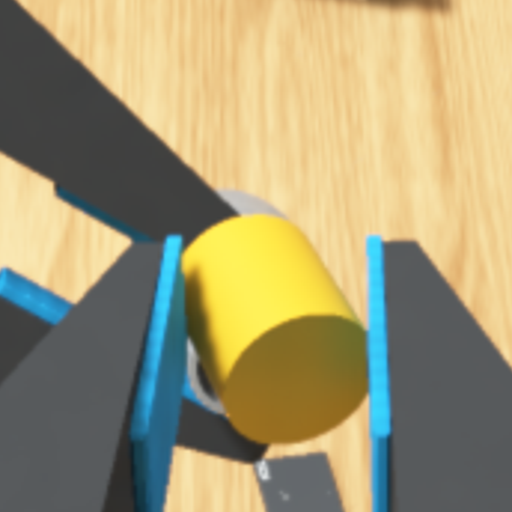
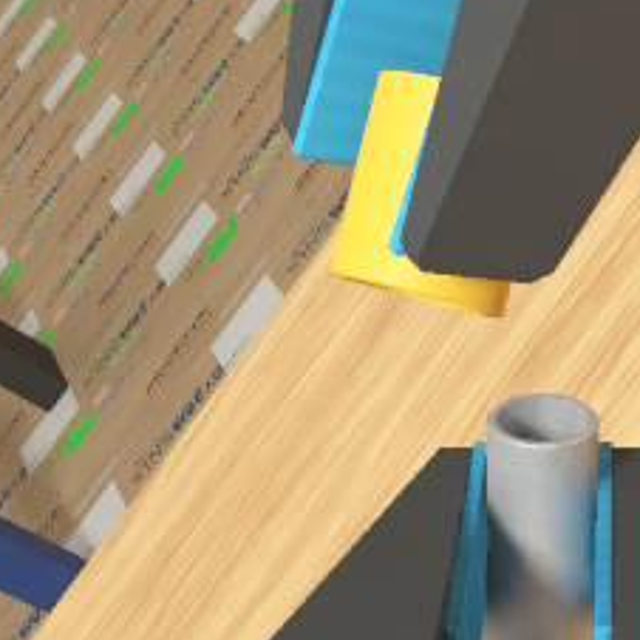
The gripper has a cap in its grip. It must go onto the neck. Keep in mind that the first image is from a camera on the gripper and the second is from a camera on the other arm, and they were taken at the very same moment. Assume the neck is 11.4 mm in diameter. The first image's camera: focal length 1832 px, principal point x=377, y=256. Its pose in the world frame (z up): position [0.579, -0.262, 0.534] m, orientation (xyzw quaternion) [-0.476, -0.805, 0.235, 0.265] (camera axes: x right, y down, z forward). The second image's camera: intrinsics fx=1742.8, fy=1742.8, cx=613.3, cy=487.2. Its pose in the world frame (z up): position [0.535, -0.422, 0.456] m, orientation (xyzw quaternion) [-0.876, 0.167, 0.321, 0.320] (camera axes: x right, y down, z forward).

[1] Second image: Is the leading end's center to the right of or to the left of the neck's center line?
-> left
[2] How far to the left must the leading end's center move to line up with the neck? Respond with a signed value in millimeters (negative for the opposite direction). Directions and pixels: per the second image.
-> -11.9
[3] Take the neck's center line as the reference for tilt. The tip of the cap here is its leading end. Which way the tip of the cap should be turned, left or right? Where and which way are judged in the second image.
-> It should be turned to the right.
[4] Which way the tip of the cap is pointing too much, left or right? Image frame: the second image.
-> It points too much to the left.
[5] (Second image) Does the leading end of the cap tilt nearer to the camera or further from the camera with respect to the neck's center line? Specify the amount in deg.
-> 27 degrees nearer
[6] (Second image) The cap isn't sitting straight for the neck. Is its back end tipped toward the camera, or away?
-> Away
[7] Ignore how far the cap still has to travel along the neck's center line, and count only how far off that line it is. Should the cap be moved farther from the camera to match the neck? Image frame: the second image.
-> Yes
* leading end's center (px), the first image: x=243, y=277
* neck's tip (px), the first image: x=236, y=368
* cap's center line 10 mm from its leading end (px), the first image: x=273, y=330
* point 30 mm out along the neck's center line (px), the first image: x=248, y=425
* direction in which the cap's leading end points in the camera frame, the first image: [-0.37, -0.54, 0.75]
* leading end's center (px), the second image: x=416, y=296
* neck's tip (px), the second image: x=542, y=418
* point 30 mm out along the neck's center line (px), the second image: x=542, y=133
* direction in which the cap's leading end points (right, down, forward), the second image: [-0.25, 0.97, 0.05]
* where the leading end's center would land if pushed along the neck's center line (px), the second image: x=422, y=449
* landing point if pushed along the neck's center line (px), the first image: x=237, y=258
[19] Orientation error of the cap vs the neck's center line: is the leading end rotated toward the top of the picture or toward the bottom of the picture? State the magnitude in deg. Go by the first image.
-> 26 degrees up
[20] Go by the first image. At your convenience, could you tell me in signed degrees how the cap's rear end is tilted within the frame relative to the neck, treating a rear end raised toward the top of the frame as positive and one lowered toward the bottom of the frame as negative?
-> -26°
